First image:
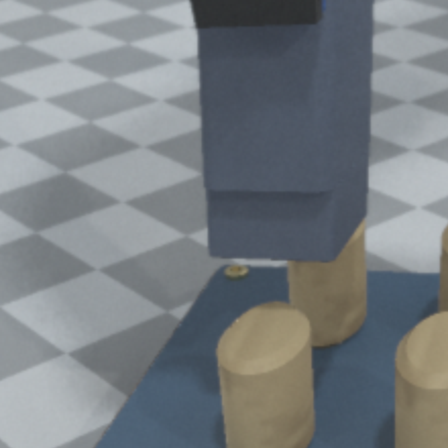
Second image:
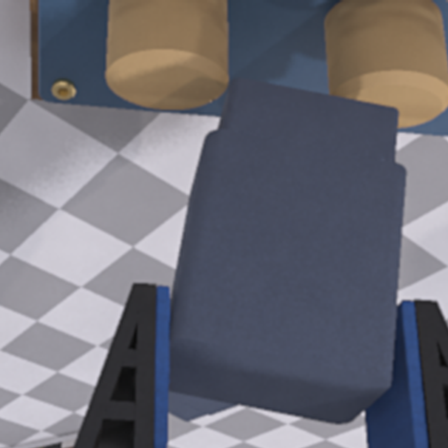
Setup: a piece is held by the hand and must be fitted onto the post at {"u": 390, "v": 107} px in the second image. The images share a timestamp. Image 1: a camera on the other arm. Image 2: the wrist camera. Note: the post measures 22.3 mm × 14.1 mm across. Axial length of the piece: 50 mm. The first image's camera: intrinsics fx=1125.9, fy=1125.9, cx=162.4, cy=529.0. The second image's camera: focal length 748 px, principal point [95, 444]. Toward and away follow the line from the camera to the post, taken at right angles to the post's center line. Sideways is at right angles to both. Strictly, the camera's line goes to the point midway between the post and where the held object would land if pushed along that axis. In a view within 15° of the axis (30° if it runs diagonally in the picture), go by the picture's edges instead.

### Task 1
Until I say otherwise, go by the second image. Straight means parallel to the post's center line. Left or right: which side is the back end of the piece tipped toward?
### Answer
Left
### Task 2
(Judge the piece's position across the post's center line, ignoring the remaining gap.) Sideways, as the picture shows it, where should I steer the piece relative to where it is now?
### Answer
Further right
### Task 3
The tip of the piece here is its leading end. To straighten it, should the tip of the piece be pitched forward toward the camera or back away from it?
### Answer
The tip should be pitched forward toward the camera.
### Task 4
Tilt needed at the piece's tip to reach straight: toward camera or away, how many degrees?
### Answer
Toward, 4°
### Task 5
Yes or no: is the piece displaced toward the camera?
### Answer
Yes
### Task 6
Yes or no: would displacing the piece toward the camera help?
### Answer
No
